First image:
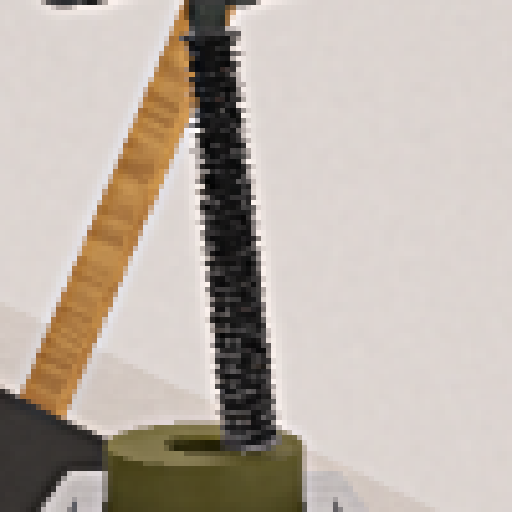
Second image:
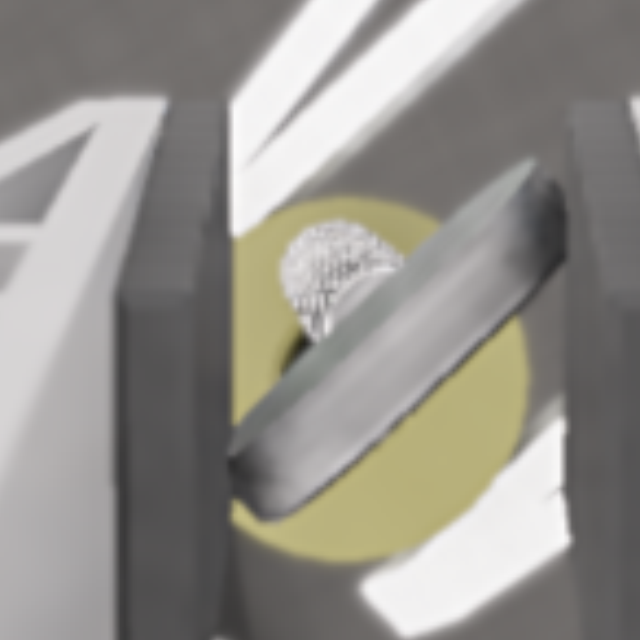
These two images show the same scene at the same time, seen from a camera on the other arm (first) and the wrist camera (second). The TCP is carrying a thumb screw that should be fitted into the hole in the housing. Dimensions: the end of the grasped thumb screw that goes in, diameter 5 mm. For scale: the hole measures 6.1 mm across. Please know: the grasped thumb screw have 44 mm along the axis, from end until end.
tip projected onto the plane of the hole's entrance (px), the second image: [335, 274]
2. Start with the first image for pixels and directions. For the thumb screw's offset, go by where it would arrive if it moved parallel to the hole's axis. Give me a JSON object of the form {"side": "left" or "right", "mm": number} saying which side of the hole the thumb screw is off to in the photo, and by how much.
{"side": "right", "mm": 3.8}
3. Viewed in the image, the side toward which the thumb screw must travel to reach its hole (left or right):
Left
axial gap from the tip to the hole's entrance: 0.4 mm
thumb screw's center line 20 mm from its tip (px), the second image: [364, 305]
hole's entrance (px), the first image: [204, 443]
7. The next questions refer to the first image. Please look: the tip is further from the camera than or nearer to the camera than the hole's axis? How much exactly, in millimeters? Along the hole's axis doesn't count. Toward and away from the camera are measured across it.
2.8 mm nearer
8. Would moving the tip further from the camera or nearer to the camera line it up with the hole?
further
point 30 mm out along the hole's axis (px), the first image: [204, 77]
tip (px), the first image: [251, 446]
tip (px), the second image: [335, 274]
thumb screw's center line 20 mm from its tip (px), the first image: [226, 201]
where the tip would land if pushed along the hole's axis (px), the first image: [251, 451]
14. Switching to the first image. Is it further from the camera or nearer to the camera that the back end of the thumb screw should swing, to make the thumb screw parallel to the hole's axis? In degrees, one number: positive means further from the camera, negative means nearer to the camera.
0
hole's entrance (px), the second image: [347, 378]
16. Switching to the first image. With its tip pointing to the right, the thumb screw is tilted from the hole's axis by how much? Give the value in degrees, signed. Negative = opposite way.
6
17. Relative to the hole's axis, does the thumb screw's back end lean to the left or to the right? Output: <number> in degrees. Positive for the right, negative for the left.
-6
